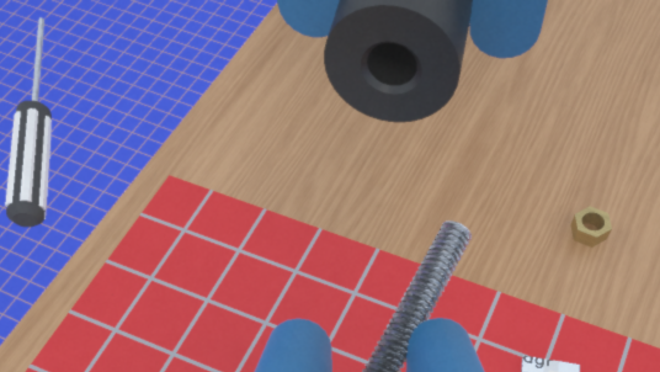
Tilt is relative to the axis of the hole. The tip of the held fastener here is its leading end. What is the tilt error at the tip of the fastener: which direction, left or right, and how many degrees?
Right, 16°
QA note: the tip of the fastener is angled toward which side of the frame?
Right
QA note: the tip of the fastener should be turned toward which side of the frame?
Left
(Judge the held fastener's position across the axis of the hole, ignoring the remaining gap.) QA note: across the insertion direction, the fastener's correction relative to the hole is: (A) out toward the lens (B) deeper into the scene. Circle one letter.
A
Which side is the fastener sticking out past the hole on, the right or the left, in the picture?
right
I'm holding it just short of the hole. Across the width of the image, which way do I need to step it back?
To the left.
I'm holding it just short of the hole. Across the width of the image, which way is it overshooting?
To the right.
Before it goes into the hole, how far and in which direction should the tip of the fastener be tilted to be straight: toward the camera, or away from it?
9° away from the camera
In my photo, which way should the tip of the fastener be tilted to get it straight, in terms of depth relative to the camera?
Away from the camera
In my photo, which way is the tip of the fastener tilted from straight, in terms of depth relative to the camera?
Toward the camera
